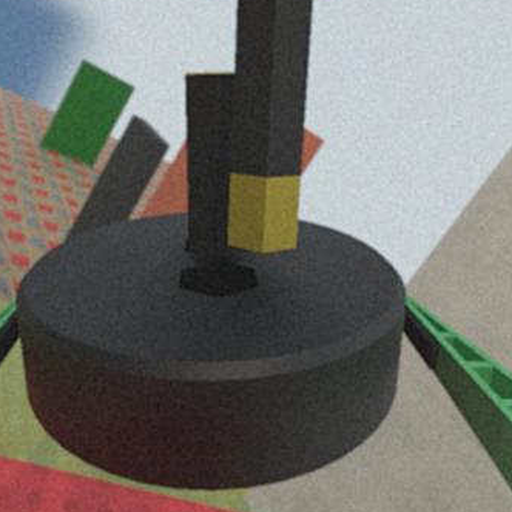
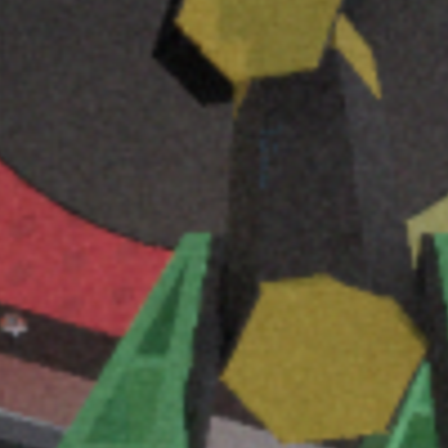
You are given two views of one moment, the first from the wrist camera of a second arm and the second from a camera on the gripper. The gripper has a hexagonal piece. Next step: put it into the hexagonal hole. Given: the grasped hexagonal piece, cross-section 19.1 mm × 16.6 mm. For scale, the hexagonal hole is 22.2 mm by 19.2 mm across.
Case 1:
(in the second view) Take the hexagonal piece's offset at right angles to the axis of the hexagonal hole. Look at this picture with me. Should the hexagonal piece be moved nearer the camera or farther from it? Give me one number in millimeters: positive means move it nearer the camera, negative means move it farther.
-1.8 mm

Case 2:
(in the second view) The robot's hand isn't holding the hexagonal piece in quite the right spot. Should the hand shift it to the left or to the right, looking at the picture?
It should shift it to the left.

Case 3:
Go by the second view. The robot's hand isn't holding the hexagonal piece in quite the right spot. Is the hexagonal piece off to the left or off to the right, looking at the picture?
It's off to the right.

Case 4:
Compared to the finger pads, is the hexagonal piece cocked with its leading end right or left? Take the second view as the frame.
left

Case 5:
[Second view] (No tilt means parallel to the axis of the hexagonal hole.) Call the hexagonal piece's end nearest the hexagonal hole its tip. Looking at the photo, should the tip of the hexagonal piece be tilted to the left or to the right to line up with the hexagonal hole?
To the right.

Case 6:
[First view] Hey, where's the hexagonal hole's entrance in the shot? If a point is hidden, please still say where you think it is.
[218, 277]

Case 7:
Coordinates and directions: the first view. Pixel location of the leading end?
[261, 241]

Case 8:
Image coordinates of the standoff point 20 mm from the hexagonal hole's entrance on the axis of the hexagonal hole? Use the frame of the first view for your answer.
[217, 200]

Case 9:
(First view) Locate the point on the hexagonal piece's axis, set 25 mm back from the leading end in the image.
[266, 143]

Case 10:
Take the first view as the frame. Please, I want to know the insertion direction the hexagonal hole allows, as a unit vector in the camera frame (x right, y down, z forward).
[0.01, 0.97, 0.24]

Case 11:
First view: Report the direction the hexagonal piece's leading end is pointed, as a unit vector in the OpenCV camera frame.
[-0.03, 0.97, 0.22]

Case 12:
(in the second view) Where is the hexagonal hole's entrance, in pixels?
[224, 41]

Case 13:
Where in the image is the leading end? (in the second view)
[303, 58]

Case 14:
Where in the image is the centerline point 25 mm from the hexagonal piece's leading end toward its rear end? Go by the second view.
[308, 132]

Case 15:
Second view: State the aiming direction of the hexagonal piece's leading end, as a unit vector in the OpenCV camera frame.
[-0.05, -0.28, 0.96]

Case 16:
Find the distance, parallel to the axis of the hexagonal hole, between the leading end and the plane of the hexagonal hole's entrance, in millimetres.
7.8 mm

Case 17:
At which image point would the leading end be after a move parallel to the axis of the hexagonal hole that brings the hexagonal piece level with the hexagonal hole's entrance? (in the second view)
[304, 38]

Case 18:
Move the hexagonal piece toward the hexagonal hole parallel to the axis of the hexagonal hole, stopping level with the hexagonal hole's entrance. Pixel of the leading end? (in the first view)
[260, 270]
